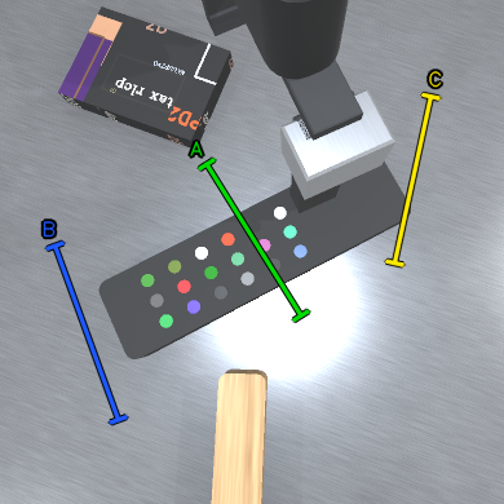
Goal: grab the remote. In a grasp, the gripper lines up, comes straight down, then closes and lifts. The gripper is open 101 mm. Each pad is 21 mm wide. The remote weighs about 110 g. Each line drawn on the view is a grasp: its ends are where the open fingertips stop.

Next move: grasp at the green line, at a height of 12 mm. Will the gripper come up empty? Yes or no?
No
